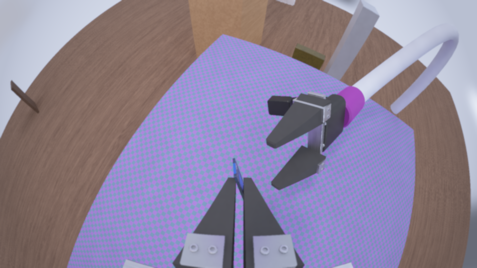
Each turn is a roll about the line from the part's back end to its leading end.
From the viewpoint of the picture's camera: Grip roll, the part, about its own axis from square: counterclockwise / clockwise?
counterclockwise

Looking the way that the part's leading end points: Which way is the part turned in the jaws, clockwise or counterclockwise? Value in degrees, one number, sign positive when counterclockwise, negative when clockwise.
18

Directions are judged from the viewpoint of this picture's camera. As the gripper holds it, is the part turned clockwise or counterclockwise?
counterclockwise
